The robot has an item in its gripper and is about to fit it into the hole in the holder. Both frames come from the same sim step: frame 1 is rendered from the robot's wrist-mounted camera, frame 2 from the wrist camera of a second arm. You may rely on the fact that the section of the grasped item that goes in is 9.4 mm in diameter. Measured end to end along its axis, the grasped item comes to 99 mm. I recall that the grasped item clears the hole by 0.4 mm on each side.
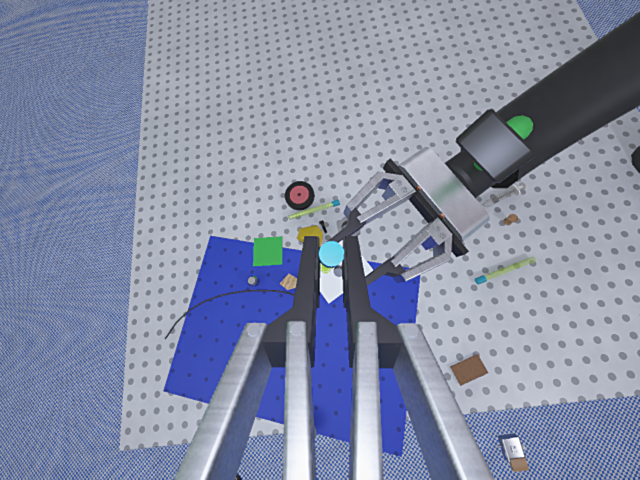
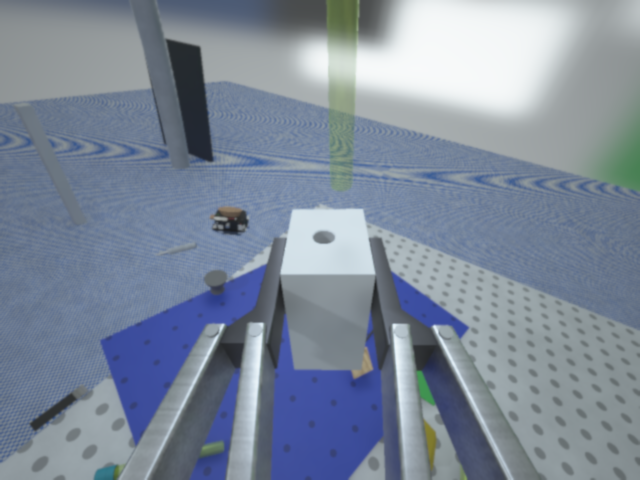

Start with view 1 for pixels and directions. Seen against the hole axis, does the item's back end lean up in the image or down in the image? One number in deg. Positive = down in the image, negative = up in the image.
-0.2
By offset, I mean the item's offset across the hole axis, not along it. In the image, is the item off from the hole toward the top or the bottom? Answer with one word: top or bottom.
top
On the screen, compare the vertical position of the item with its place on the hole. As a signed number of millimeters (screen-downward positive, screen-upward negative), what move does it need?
+1.2 mm
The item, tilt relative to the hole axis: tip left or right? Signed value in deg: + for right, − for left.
-2.6
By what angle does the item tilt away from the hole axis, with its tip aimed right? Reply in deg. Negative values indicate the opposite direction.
-2.6
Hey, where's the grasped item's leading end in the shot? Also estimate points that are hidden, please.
[325, 268]
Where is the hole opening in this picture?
[339, 270]
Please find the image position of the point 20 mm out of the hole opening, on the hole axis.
[339, 269]
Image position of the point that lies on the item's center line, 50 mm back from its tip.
[327, 262]
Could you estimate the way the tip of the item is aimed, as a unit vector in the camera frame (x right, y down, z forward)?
[-0.01, 0.17, 0.99]
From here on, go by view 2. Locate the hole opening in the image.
[324, 236]
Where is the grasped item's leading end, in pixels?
[341, 186]
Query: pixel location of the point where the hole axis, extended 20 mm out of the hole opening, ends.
[323, 197]
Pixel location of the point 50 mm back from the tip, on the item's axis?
[342, 46]
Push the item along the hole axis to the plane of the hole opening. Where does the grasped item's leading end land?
[340, 225]
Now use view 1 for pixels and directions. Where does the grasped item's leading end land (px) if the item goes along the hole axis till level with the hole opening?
[326, 269]
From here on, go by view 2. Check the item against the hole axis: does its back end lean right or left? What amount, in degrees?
left, 1.4°
